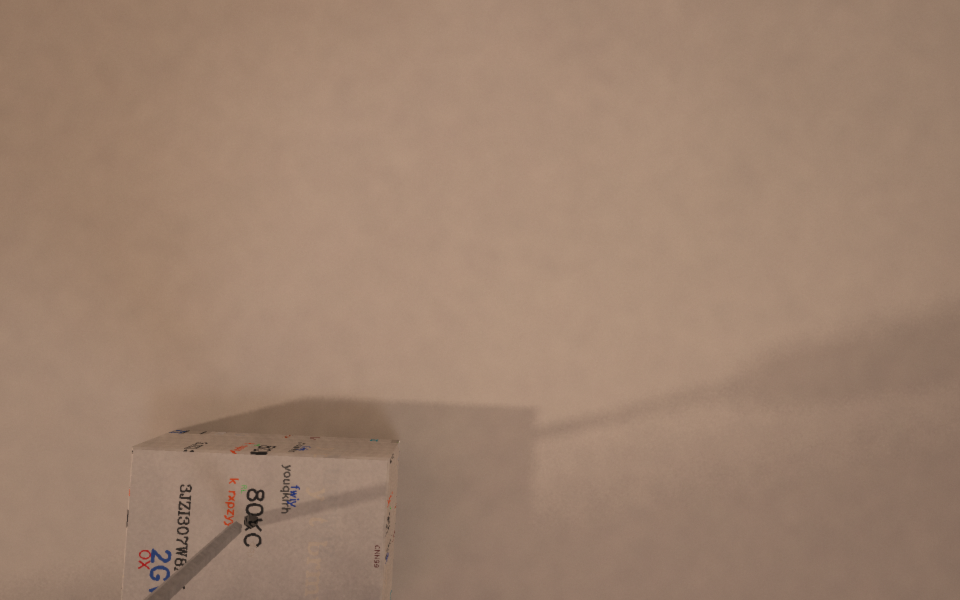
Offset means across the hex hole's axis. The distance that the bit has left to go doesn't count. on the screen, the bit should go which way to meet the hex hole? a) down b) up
b
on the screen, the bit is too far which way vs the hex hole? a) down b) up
a
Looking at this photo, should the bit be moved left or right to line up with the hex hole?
It should be moved right.
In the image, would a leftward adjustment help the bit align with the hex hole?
No
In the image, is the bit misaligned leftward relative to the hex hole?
Yes
